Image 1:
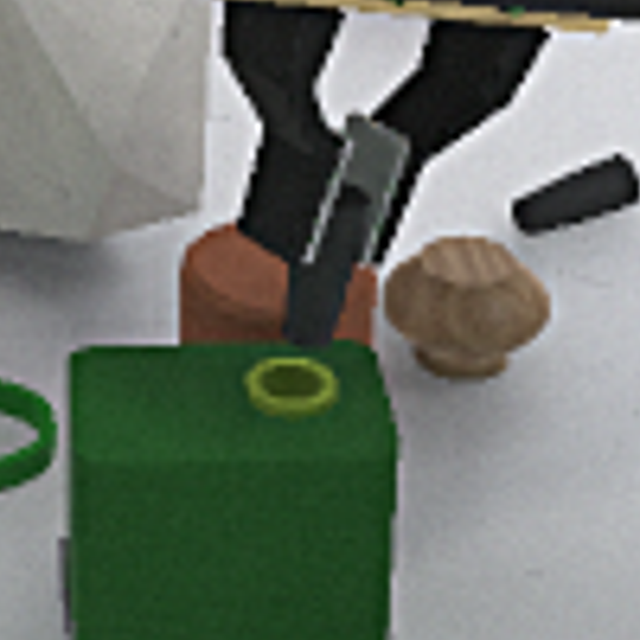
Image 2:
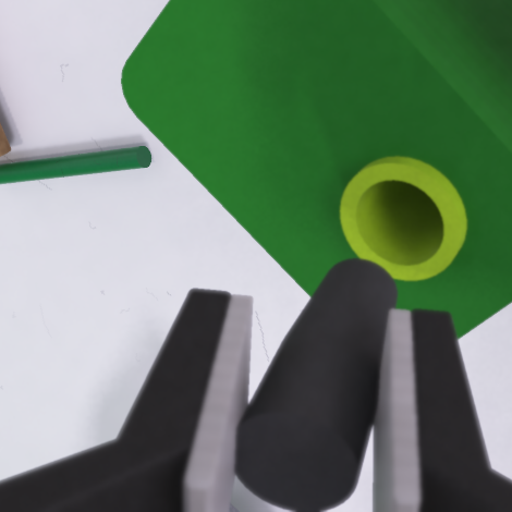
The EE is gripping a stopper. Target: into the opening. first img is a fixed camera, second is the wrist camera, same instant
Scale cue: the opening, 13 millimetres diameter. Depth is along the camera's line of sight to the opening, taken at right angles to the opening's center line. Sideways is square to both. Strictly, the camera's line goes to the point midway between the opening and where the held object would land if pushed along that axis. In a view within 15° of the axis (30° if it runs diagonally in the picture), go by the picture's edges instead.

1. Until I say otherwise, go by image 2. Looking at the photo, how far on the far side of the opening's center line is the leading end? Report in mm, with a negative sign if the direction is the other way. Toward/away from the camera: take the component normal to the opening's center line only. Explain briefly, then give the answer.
Image 2: leading end at (360, 290), opening at (399, 223)
Image 1: leading end at (306, 338), opening at (291, 382)
Let g be the gap along the axis, d the offset away from image 2's camera, and s the offset to the right in image 2
s ≈ 1.7 mm
In image 2 it looks 9.7 mm out along the axis: 0.55 g + 0.84 d - 0.01 s = 9.7
In image 1 it looks 8.7 mm out along the axis: 0.83 g - 0.53 d + 0.16 s = 8.7
Solving: g = 12.4 mm, d = 3.5 mm
So: 3.5
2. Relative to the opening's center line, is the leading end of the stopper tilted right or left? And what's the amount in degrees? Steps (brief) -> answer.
Leading end at (360, 290)
30 mm back along its center line: (296, 454)
If it were straight, that would be at (243, 436)
The difference has a component of 52.5 px right
At about 10.06 px/mm, that's 52.5 / 10.06 = 5.2 mm
Its back end leans asin(5.2 / 30) = 10° that way, so its leading end points left
So: 10° left
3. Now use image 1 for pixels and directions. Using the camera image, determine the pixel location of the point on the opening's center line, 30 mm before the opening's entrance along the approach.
(296, 253)
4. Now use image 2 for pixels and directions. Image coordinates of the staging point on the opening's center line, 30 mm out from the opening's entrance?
(302, 339)
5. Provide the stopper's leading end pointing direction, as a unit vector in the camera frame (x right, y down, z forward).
[0.18, -0.50, 0.85]
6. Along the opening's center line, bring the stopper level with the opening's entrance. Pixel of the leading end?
(395, 247)
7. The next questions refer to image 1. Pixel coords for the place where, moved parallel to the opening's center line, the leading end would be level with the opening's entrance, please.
(304, 391)
